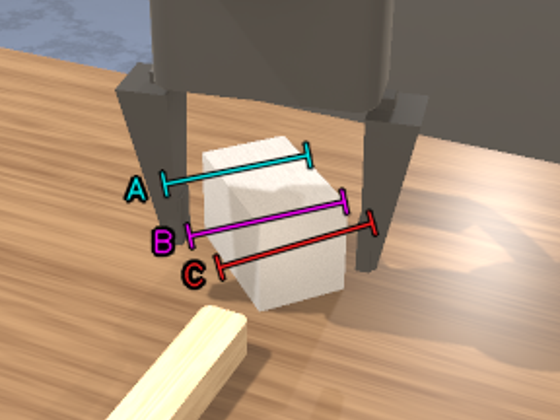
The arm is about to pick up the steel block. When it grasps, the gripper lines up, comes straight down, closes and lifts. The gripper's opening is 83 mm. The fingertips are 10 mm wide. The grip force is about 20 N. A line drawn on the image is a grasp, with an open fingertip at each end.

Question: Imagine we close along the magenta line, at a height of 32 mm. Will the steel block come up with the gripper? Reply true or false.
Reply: true
